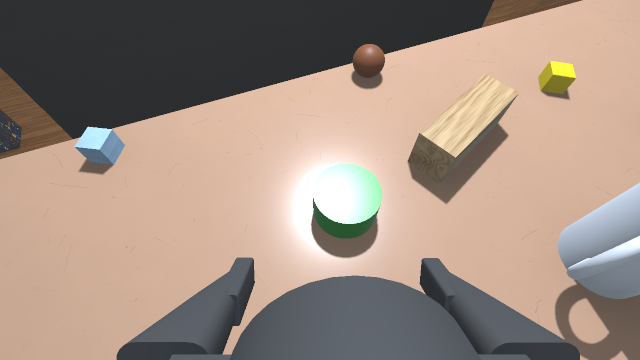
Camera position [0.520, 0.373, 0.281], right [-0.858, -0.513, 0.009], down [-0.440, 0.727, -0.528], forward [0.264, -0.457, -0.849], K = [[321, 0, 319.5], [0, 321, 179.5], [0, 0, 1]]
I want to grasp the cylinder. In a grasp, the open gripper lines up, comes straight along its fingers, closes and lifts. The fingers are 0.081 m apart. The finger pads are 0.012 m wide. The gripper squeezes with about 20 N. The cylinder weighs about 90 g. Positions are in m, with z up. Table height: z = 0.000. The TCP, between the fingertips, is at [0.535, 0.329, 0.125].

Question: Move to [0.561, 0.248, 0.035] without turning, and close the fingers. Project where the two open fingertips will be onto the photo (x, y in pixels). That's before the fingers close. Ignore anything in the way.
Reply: [304, 204] and [398, 204]

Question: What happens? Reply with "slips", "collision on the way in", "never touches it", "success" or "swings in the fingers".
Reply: slips
